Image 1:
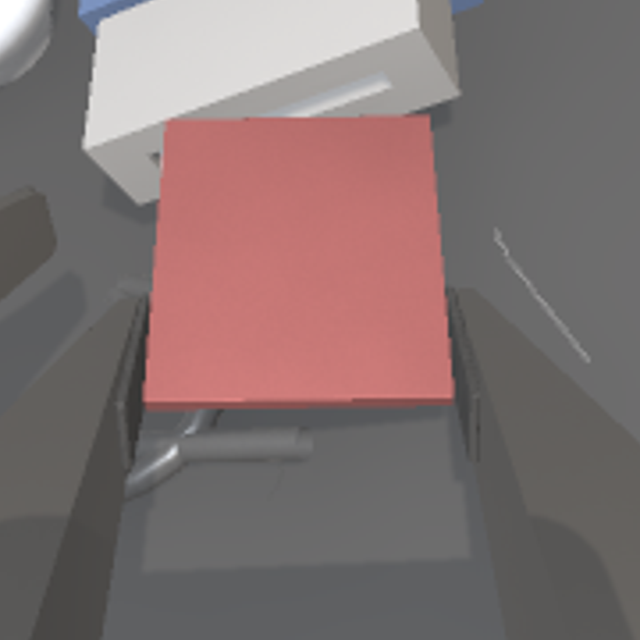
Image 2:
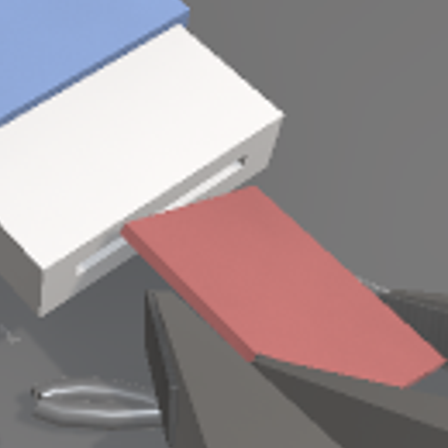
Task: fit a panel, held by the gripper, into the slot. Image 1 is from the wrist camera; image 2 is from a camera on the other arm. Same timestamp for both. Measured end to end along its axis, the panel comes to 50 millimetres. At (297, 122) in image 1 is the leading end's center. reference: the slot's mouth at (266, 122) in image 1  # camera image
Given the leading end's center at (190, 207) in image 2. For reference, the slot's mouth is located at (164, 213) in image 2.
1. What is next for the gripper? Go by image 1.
Turn the panel 26° anticlockwise, as seen from its rear end. Move the panel 0.0049 m to the left and 0.0020 m away from the viewer. Then slide it straight in.
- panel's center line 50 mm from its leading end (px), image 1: (298, 403)
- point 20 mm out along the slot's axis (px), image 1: (264, 222)
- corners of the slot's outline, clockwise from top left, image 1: (147, 155), (383, 71), (393, 86), (159, 168)
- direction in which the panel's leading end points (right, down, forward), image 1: [-0.01, -0.80, 0.59]
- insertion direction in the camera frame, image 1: [-0.01, -0.80, 0.59]
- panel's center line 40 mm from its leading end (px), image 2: (345, 355)
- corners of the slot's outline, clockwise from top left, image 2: (78, 264), (246, 154), (243, 166), (77, 275)
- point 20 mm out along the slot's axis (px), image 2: (238, 285)
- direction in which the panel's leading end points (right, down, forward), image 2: [-0.62, -0.66, 0.42]
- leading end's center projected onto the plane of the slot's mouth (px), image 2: (184, 201)
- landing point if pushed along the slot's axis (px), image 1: (297, 114)

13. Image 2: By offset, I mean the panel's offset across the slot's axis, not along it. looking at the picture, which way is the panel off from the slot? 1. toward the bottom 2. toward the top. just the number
2

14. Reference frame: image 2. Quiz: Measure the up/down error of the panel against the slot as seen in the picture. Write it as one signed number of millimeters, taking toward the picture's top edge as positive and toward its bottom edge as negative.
+4.2 mm
